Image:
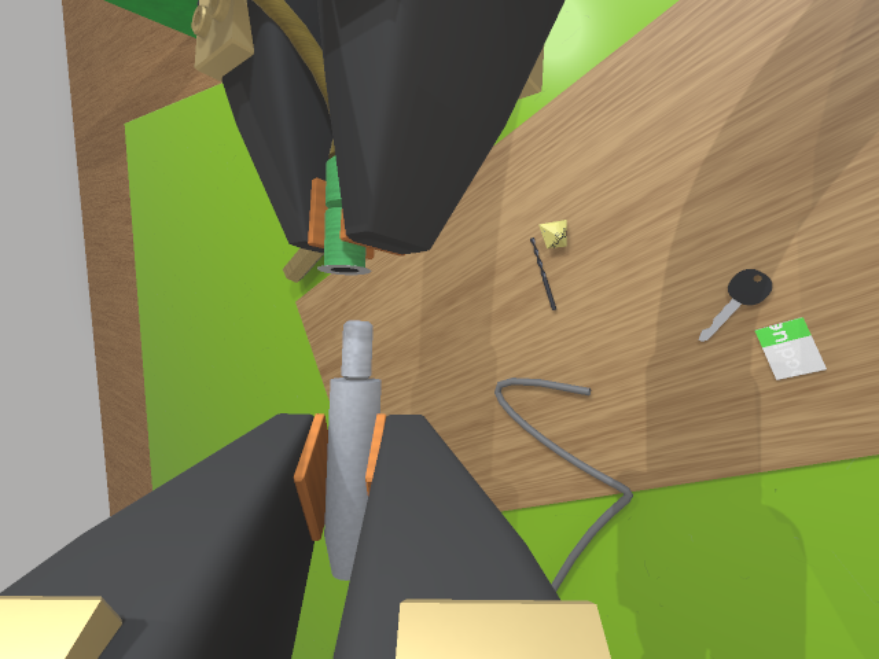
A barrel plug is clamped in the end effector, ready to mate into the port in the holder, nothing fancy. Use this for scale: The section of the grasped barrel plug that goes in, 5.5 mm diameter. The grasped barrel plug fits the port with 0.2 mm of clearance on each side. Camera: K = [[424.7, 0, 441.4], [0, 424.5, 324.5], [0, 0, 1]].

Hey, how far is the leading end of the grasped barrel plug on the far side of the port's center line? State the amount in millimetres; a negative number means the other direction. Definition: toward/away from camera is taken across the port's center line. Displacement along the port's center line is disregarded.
-9
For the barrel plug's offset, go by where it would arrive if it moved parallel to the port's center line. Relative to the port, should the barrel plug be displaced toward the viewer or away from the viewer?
Away from the viewer
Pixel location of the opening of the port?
[344, 270]
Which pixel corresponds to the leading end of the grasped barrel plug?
[358, 321]
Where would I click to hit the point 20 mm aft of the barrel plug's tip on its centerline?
[354, 428]
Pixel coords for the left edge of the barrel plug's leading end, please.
[347, 320]
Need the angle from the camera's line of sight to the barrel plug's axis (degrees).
88
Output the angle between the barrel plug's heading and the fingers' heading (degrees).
55
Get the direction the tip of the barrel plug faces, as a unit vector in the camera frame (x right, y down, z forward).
[0.03, -1.00, 0.03]
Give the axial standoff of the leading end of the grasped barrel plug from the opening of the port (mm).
11
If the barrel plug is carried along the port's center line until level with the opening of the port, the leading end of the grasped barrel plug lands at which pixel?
[359, 261]
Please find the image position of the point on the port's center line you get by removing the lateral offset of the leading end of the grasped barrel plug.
[343, 324]
